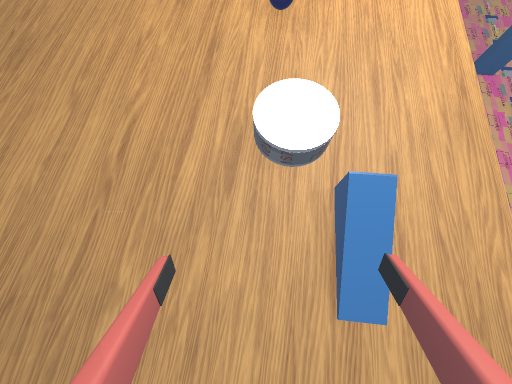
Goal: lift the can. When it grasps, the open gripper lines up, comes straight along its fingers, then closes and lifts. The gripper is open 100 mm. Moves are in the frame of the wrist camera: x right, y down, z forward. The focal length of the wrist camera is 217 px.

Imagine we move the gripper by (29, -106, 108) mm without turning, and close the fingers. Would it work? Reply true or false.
true

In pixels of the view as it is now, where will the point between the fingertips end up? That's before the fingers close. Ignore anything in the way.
(295, 118)
